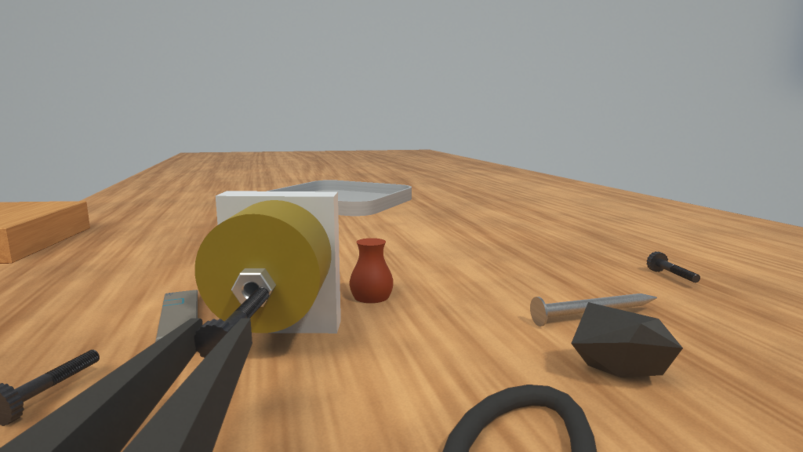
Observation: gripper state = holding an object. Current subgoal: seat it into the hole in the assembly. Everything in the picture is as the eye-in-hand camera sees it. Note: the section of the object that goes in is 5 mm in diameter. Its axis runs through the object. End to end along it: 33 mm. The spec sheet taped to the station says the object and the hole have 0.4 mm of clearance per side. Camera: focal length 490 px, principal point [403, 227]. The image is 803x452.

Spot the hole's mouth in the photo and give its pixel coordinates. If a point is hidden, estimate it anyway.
[251, 290]

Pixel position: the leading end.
[262, 293]

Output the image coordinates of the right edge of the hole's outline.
[259, 290]

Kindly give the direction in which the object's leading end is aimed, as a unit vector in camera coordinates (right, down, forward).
[0.13, -0.29, 0.95]

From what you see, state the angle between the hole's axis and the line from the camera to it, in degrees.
26°

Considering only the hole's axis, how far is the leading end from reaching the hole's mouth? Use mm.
2.2 mm

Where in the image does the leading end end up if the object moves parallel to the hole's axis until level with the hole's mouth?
[264, 291]

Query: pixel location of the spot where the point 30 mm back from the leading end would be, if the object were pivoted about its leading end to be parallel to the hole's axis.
[232, 331]

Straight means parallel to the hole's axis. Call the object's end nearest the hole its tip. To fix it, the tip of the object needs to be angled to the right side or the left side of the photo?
It needs to be angled to the left side.

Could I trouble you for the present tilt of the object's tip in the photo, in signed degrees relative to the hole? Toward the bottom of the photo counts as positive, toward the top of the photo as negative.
-4°

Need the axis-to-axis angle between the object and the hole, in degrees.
8°
